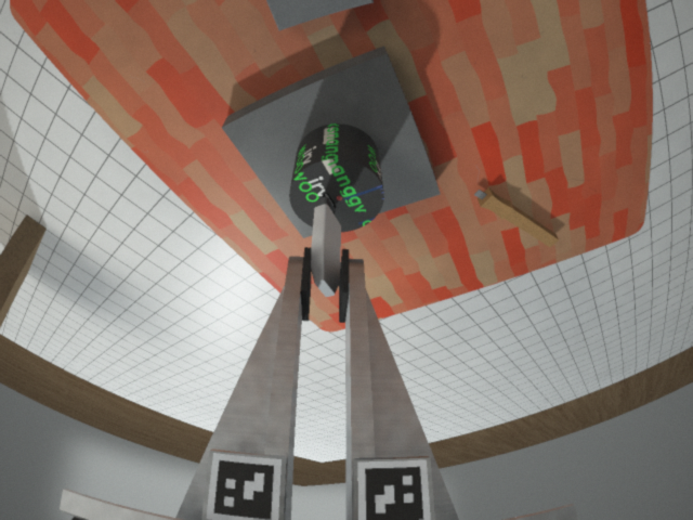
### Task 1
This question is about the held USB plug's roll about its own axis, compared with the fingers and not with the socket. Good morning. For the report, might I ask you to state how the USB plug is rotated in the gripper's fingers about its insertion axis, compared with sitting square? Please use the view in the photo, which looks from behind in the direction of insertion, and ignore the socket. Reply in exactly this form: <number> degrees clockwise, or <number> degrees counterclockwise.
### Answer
28 degrees counterclockwise
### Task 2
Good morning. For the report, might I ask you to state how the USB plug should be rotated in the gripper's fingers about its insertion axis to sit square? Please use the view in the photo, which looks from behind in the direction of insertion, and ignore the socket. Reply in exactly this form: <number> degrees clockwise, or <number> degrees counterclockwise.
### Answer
28 degrees clockwise
